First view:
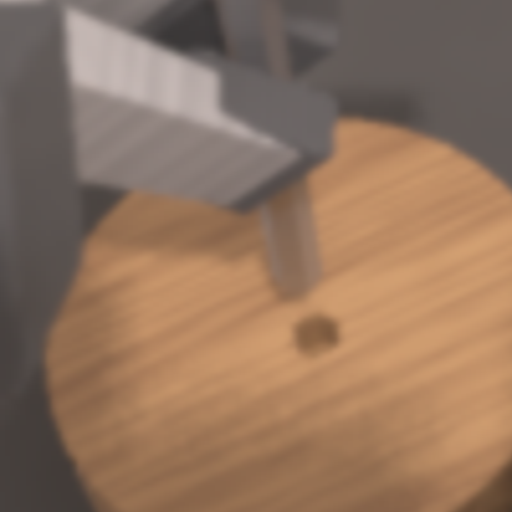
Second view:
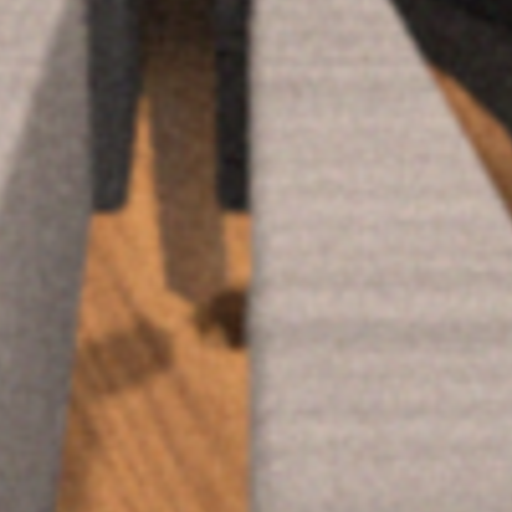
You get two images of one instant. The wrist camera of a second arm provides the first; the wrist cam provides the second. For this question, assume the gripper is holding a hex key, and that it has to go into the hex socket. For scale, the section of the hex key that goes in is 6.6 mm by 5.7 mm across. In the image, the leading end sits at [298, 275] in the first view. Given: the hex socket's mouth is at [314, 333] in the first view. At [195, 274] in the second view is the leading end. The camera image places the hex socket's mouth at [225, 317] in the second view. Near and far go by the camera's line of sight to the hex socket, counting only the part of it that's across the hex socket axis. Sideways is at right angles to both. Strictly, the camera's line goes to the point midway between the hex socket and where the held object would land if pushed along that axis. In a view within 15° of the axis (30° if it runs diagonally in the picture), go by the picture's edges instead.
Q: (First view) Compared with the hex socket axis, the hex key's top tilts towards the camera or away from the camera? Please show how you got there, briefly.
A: If it were straight, the hex key would be seen about 34° from end-on
It's seen about 26° from end-on
Its top leans 34 - 26 = 8° towards the camera, so its leading end points away from the camera
Final answer: Towards
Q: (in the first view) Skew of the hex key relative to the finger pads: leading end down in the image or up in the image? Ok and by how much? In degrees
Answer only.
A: 0 degrees
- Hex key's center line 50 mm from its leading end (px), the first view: [263, 84]
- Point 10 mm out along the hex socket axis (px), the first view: [304, 293]
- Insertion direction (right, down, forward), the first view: [0.05, 0.60, 0.80]
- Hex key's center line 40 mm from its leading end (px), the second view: [181, 61]
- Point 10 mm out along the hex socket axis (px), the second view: [209, 283]
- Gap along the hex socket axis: 13.4 mm
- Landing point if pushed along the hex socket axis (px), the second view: [217, 320]
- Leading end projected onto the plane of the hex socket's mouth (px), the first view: [311, 329]
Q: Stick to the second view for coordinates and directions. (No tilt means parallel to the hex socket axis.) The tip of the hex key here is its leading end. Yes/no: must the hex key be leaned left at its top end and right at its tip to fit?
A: yes
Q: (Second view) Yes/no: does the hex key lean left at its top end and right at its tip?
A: no
